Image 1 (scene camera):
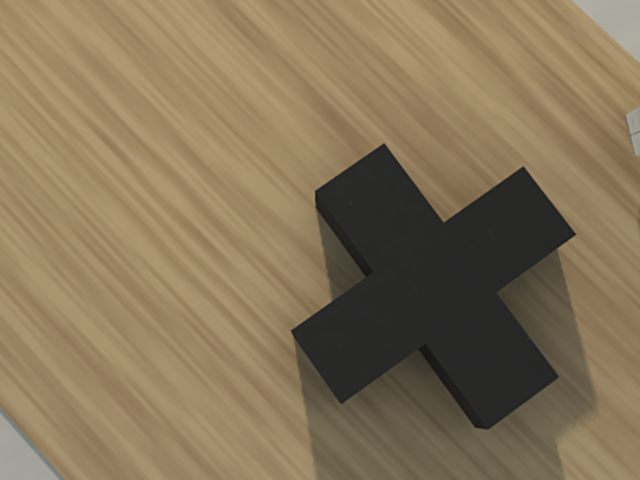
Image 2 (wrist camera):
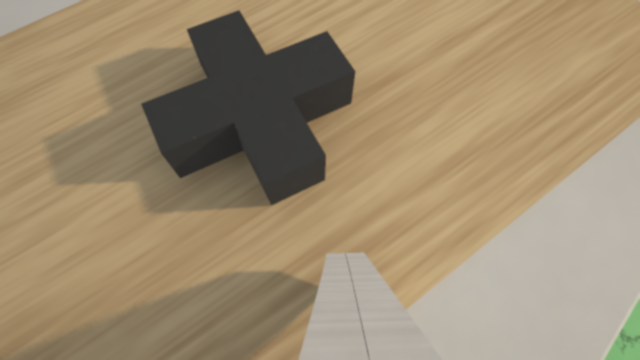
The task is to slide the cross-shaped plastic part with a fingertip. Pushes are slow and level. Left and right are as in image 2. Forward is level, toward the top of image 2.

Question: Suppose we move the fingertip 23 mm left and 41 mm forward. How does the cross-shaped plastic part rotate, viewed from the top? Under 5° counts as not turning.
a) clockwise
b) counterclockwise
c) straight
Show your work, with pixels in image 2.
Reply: The push goes from (344, 268) to (281, 159).
In image 2, it goes mostly up.
The center of mass is at (254, 103).
The push's line passes through the center of mass.
Pushing up, through the center of mass, slides it with almost no turn.
Answer: c

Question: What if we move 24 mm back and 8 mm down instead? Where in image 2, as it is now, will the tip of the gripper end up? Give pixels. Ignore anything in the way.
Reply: (345, 346)
